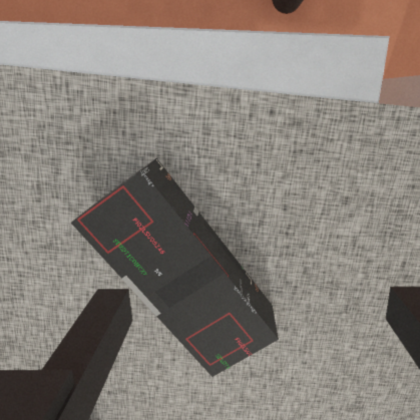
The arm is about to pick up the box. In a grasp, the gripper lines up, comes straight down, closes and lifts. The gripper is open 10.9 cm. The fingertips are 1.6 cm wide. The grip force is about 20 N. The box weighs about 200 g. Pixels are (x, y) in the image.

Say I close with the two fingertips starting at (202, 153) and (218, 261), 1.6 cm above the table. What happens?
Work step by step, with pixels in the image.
Way in: a finger hits the box at (225, 280).
Answer: A finger hits the box on the way in.
